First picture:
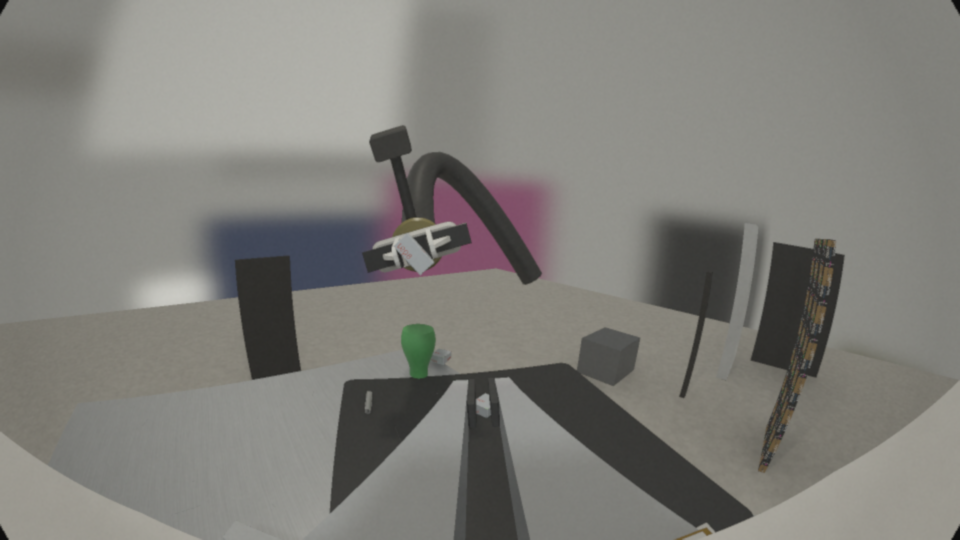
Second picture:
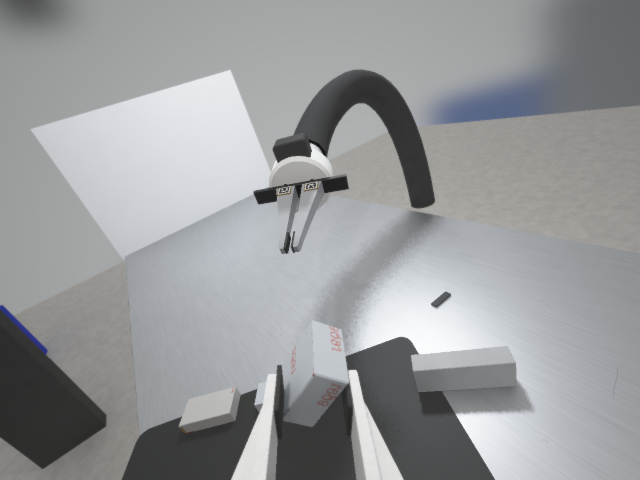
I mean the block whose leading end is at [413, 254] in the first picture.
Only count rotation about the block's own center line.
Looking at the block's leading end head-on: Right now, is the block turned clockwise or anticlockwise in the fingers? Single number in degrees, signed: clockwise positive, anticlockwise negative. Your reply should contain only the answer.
-26.6
